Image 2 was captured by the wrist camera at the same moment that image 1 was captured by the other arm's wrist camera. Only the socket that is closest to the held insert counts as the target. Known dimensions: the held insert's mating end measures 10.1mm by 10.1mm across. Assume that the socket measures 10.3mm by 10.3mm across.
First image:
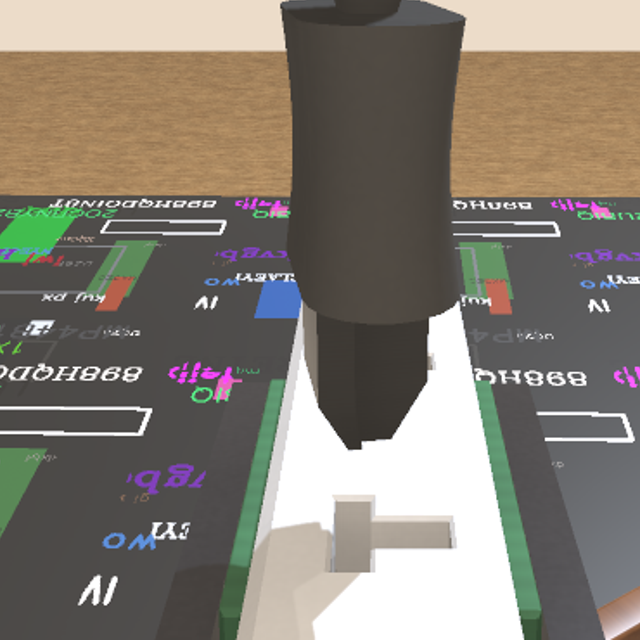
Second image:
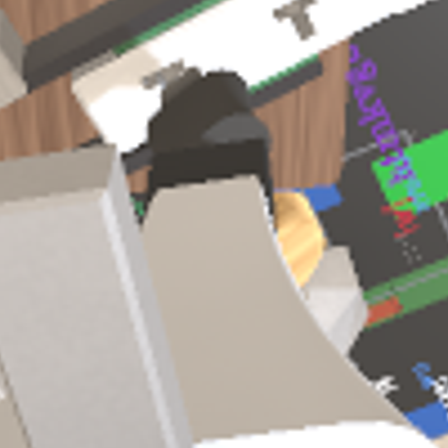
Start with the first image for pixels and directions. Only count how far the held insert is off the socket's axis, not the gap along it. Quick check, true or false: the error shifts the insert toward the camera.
False
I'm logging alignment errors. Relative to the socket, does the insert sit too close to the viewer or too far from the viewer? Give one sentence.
It sits too far from the viewer.
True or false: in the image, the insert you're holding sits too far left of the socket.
True
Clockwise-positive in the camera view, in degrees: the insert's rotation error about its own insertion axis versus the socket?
-11°
